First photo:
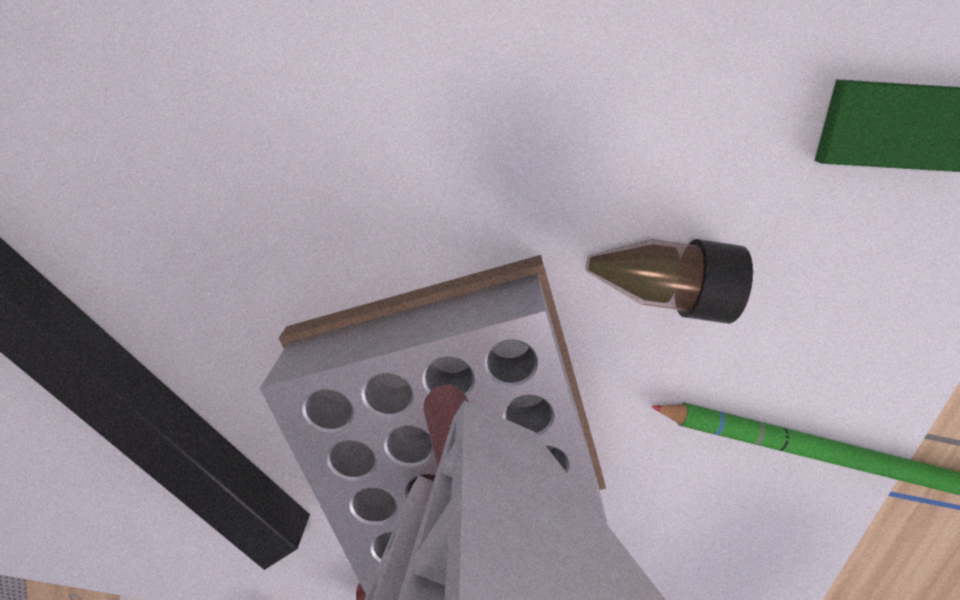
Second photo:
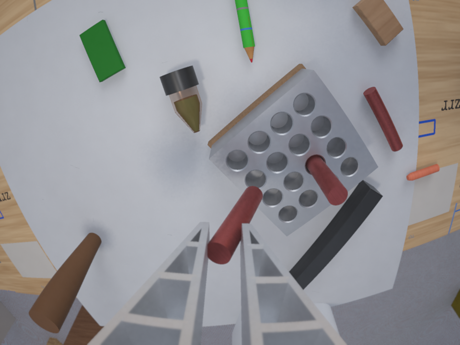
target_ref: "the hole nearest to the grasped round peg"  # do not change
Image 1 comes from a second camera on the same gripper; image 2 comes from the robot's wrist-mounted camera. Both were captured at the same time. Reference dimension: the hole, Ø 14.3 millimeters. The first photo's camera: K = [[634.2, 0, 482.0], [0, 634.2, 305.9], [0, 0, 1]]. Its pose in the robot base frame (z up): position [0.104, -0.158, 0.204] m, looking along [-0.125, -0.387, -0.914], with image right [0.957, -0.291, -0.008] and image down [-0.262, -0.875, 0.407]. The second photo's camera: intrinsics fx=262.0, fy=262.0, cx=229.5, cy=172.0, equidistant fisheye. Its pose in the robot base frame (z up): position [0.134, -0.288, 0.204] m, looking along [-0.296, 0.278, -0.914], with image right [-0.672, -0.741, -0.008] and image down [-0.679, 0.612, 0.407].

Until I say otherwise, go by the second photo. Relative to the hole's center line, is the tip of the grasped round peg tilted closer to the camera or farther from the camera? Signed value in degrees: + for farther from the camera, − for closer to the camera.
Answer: 6
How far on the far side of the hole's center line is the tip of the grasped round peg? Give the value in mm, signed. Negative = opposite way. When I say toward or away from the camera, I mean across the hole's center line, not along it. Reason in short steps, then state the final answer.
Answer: The second photo: tip at (253, 194), hole at (255, 180)
The first photo: tip at (446, 406), hole at (448, 379)
Let g be the gap along the axis, d the offset away from the second photo's camera, and s the offset to the right in the second photo
s ≈ -3.2 mm
In the second photo it looks 8.9 mm out along the axis: 0.44 g + 0.9 d + 0.02 s = 8.9
In the first photo it looks 7.3 mm out along the axis: 0.51 g - 0.12 d + 0.85 s = 7.3
Solving: g = 19.7 mm, d = 0.3 mm
Final answer: 0.3
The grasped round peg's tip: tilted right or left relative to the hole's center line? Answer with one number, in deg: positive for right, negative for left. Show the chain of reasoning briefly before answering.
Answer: Tip at (253, 194)
50 mm back along its center line: (226, 239)
If it were straight, that would be at (260, 246)
The difference has a component of 32.9 px left
At about 2.13 px/mm, that's 32.9 / 2.13 = 15.4 mm
Its tail end leans asin(15.4 / 50) = 18° that way, so its tip points right
Final answer: 18
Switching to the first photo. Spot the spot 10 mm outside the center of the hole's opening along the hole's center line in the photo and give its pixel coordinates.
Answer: (446, 397)
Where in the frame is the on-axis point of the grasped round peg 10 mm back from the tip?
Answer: (450, 418)
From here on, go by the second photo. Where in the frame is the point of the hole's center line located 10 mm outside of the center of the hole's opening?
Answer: (257, 186)
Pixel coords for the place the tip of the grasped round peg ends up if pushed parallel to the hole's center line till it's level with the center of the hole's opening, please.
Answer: (251, 181)
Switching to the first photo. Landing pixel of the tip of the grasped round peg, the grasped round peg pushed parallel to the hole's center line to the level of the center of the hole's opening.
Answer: (450, 370)
